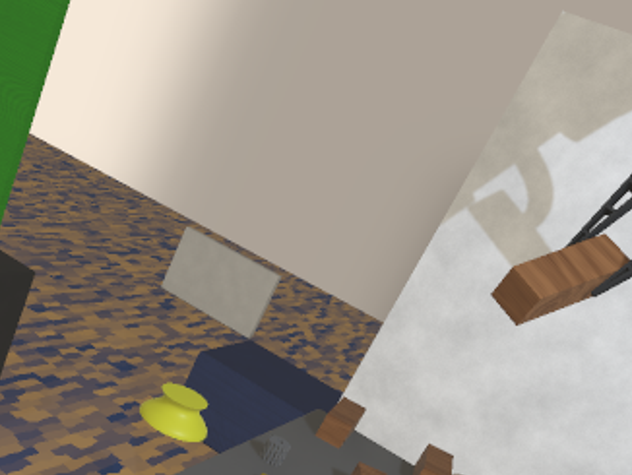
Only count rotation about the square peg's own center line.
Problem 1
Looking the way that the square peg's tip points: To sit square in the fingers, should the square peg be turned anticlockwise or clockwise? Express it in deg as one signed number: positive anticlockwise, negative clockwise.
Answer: -8
